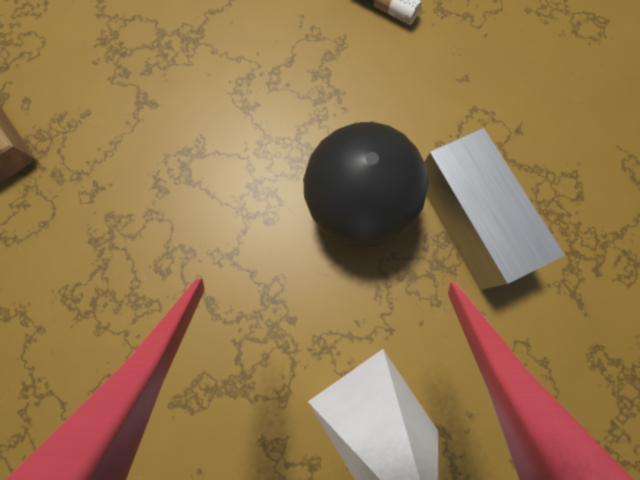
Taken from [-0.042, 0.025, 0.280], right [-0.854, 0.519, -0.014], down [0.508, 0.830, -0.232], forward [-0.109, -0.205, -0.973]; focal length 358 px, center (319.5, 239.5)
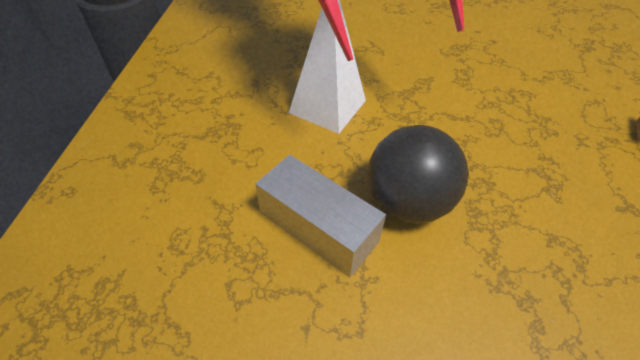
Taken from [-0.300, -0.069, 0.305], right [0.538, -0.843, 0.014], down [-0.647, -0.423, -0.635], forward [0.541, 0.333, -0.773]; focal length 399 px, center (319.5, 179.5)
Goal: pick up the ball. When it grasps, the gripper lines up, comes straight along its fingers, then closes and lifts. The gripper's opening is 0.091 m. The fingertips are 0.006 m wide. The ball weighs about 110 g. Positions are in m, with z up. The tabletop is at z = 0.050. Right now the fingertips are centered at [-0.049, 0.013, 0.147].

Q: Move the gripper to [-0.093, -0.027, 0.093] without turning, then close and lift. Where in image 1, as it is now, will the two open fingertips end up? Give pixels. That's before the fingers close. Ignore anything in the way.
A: [273, 192] and [437, 194]

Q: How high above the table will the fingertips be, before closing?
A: 0.043 m

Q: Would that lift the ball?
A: Yes.
